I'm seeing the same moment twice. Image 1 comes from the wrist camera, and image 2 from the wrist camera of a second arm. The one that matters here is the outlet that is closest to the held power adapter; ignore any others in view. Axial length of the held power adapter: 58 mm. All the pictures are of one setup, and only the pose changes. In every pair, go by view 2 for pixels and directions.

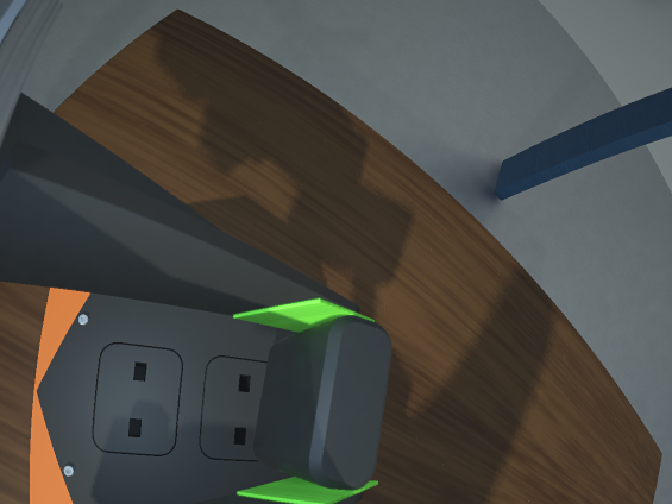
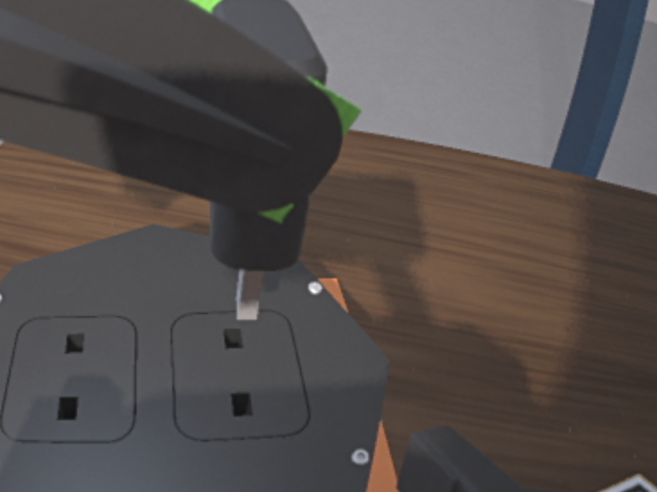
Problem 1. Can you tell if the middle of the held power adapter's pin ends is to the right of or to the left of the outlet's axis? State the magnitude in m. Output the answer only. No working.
0.0012 m left
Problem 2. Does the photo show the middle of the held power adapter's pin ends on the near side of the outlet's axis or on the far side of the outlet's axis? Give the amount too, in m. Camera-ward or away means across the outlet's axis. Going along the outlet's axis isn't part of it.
0.0017 m to the far side
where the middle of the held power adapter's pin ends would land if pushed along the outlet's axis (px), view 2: x=233, y=364
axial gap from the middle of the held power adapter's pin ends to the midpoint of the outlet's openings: 0.0320 m

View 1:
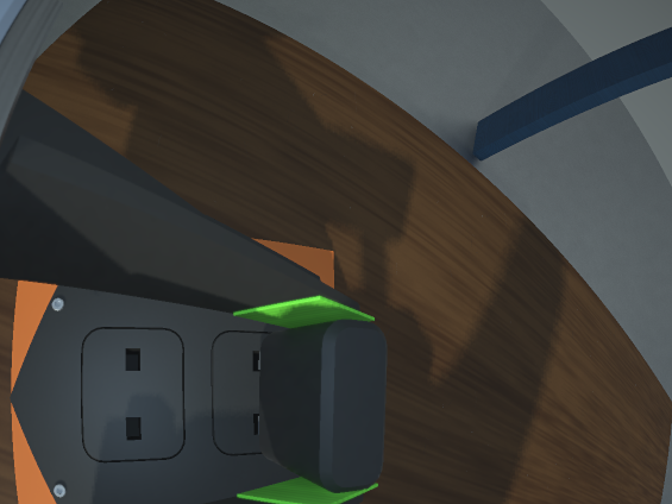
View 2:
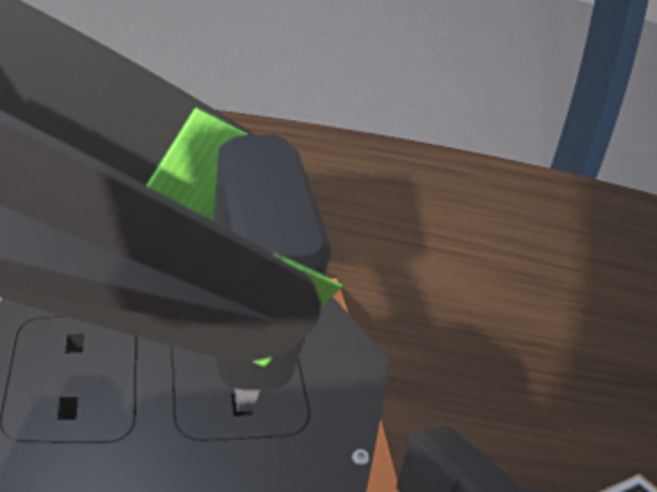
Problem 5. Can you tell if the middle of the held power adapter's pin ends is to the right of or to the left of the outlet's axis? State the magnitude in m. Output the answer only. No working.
0.0004 m right
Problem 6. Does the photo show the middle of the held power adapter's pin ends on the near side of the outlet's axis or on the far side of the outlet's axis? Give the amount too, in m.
0.0001 m to the near side
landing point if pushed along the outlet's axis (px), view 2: x=238, y=370
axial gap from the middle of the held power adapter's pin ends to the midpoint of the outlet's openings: 0.0026 m

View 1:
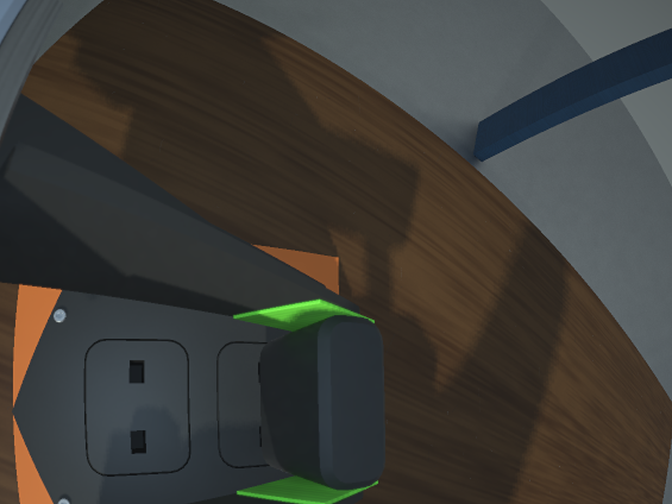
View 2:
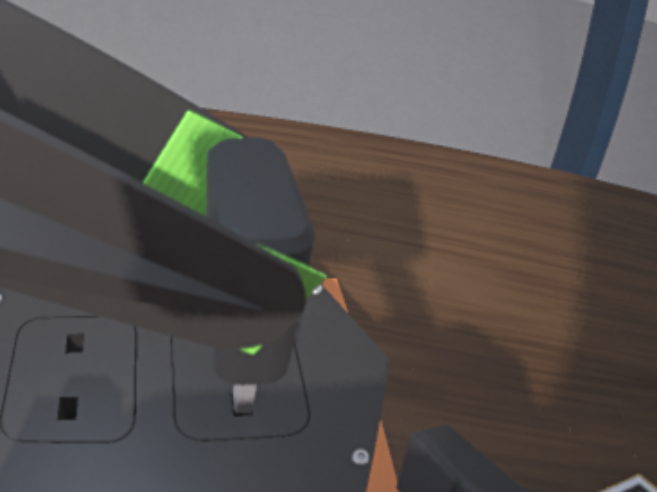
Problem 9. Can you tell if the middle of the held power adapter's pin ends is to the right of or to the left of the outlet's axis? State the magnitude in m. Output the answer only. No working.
0.0000 m
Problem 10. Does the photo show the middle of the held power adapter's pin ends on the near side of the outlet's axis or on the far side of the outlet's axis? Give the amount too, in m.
0.0000 m
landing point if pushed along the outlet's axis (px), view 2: x=237, y=369
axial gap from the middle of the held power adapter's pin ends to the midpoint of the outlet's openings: 0.0002 m

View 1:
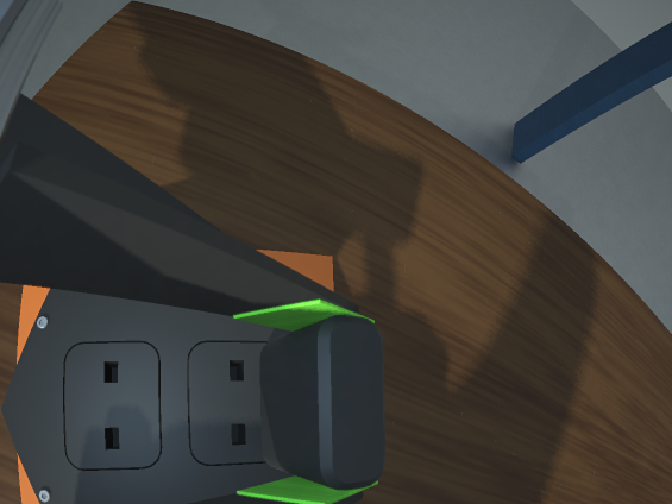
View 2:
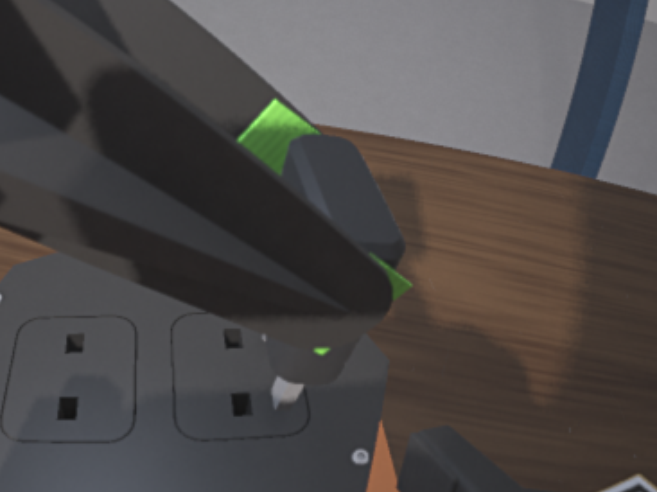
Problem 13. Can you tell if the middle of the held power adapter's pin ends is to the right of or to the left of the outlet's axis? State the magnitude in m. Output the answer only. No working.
0.0094 m right
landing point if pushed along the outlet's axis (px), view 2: x=273, y=370
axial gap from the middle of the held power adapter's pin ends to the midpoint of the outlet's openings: 0.0022 m

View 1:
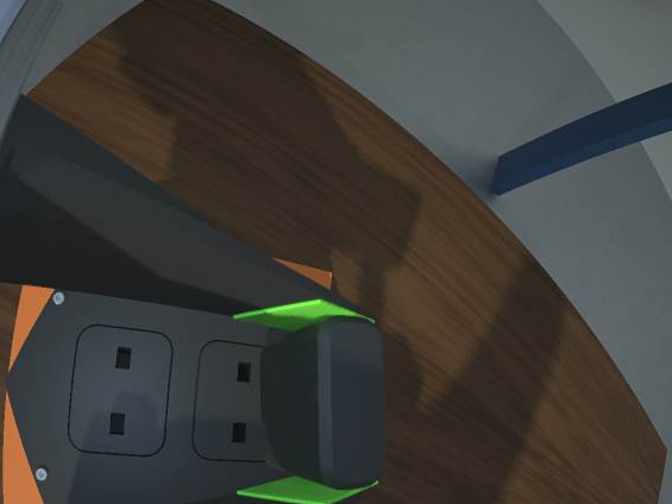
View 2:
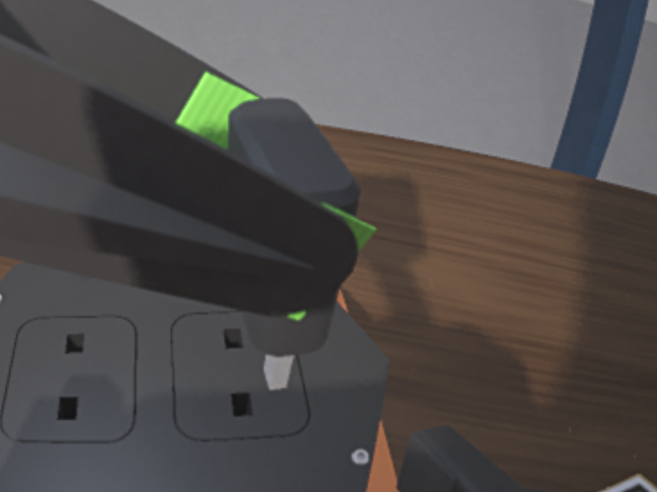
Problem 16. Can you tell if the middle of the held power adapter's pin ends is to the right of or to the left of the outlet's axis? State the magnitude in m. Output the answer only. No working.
0.0057 m right
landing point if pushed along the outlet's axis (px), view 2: x=259, y=369
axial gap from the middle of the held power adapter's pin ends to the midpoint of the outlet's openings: 0.0098 m

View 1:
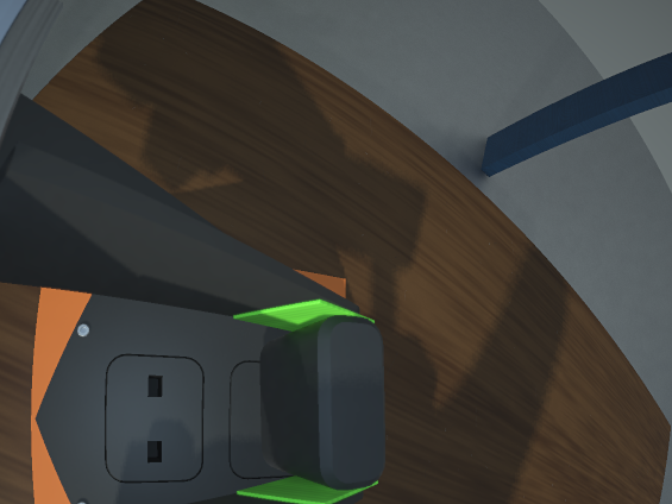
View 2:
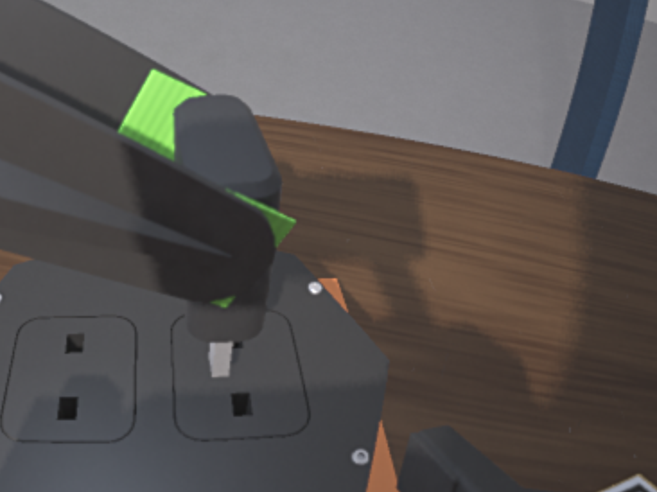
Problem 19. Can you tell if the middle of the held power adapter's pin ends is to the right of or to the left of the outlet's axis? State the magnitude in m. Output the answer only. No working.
0.0073 m left
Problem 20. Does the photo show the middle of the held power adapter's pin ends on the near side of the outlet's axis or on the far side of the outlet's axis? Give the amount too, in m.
0.0045 m to the far side
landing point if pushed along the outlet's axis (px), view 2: x=211, y=354
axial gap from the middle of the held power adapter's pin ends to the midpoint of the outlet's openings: 0.0081 m
